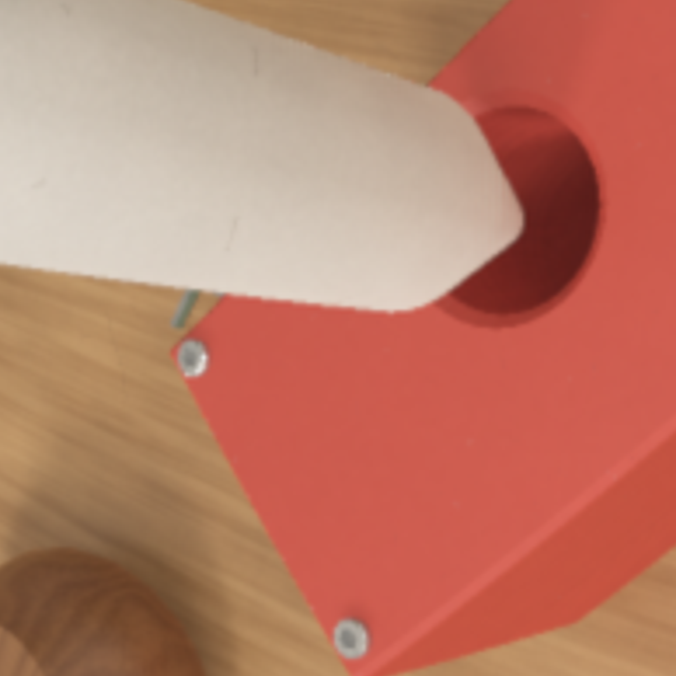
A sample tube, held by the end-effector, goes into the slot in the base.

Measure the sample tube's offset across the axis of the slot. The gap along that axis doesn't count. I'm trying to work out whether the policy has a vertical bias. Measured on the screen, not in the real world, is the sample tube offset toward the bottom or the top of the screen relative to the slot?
Bottom

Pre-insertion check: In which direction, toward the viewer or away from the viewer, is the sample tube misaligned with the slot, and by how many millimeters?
Toward the viewer, 2 mm

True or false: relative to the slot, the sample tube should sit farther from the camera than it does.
True
